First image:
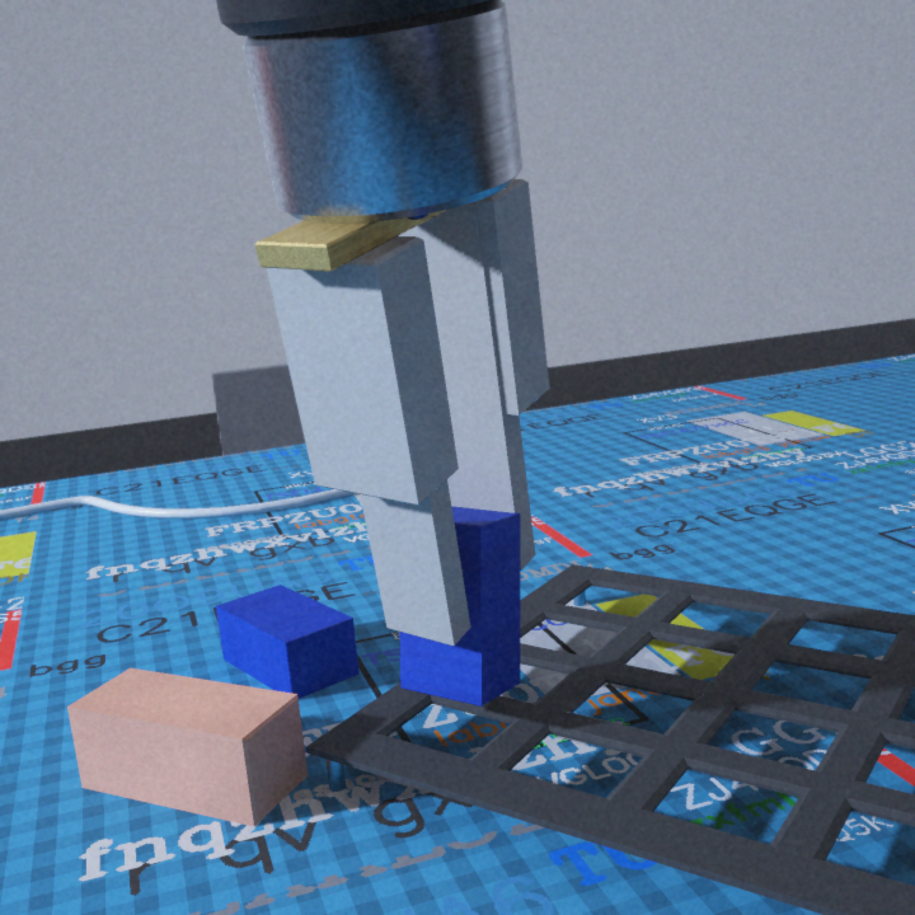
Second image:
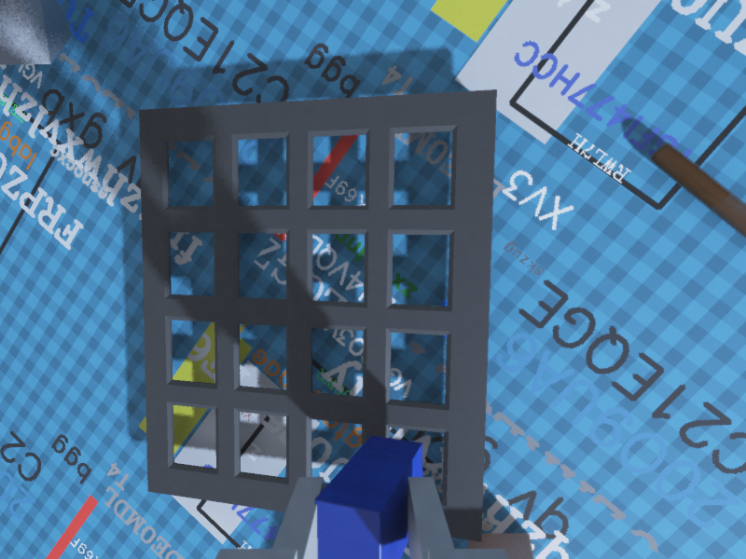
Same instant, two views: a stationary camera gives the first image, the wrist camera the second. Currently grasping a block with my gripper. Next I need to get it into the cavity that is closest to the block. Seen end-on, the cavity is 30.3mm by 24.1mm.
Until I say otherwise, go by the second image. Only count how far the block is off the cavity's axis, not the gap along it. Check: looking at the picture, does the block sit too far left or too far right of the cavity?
Too far left

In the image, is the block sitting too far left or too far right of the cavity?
Left

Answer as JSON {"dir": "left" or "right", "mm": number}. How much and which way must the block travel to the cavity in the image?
{"dir": "right", "mm": 6.4}

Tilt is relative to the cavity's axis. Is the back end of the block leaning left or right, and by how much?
Left, 7.3°

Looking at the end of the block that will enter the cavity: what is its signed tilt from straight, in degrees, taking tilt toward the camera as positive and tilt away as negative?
2.5°
